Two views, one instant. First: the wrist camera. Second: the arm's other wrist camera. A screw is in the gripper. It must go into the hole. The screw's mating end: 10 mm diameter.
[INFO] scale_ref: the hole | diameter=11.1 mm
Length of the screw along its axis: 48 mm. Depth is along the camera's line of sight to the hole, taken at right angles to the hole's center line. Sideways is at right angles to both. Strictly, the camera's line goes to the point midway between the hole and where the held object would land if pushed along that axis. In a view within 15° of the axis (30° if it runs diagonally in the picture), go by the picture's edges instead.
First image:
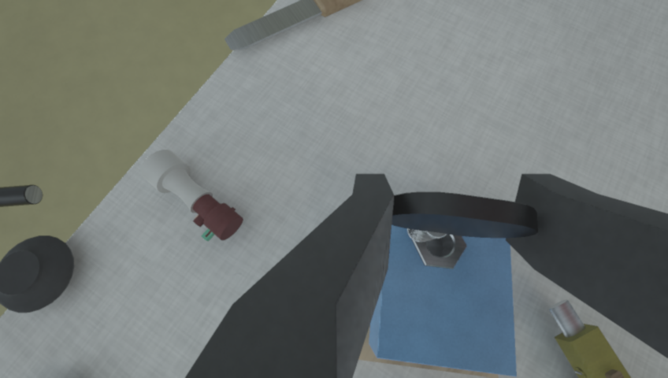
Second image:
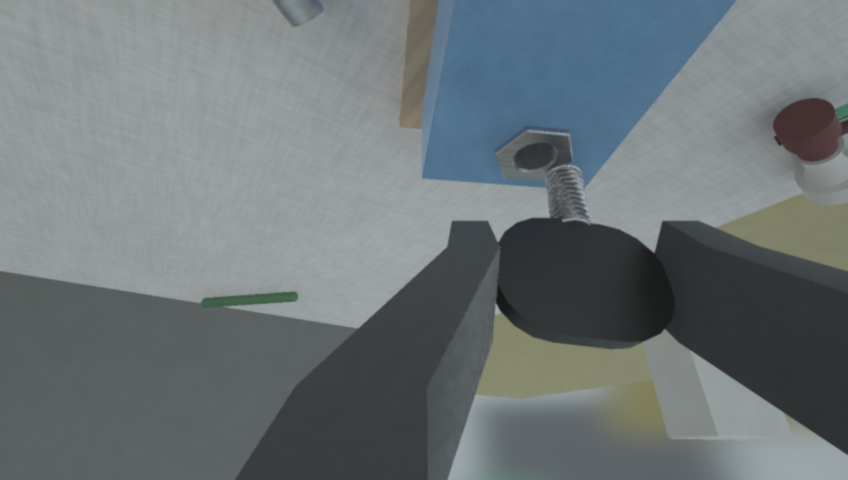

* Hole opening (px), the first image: (440,242)
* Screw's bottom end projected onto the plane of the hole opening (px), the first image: (417,230)
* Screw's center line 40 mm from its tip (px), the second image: (583,309)
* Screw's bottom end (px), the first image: (418,229)
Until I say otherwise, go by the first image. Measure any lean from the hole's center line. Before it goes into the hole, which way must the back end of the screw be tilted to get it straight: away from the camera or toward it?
The back end must be tilted 3° toward the camera.
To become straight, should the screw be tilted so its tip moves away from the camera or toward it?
It should be tilted so its tip moves away from the camera.
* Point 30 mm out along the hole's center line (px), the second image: (552,256)
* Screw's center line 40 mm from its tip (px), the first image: (468,213)
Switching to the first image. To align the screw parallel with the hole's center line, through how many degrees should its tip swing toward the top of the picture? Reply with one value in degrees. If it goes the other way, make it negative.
-4
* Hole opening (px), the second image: (534,158)
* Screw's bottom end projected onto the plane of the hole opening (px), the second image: (561,169)
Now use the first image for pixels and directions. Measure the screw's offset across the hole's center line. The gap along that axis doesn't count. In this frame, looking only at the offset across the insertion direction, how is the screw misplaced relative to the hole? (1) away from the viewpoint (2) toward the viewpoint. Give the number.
2
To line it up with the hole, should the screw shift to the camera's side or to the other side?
the other side
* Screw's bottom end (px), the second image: (563,175)
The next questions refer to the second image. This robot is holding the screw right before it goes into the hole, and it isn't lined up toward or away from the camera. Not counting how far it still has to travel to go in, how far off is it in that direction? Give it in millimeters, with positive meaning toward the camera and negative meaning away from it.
-7.9 mm
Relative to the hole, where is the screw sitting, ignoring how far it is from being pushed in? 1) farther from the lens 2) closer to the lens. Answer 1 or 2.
1
